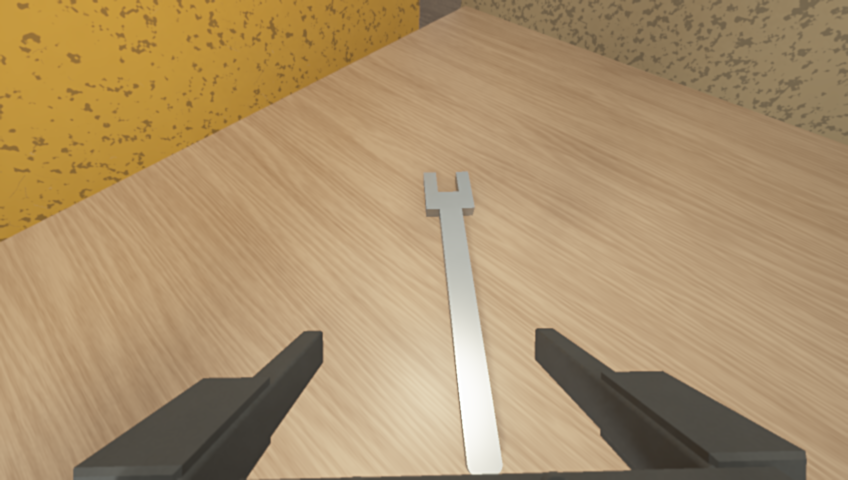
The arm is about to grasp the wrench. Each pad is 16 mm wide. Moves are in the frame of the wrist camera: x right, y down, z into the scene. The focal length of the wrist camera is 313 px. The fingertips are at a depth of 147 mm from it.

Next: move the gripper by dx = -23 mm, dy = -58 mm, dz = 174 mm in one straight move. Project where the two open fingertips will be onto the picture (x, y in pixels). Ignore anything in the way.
(355, 231) and (452, 231)

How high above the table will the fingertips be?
3 mm

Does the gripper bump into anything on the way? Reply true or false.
true

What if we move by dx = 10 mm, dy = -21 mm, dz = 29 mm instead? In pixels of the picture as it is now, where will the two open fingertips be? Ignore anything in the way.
(358, 290) and (533, 289)

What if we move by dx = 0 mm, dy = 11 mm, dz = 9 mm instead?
(329, 362) and (528, 360)

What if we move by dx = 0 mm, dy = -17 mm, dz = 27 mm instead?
(339, 300) and (517, 299)

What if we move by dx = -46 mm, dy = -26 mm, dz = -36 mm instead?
(158, 307) and (440, 304)

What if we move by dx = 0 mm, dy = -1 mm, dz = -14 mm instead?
(313, 356) and (545, 352)

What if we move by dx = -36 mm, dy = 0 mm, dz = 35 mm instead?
(280, 326) and (451, 324)

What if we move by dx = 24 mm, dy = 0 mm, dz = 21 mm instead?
(380, 333) and (564, 331)
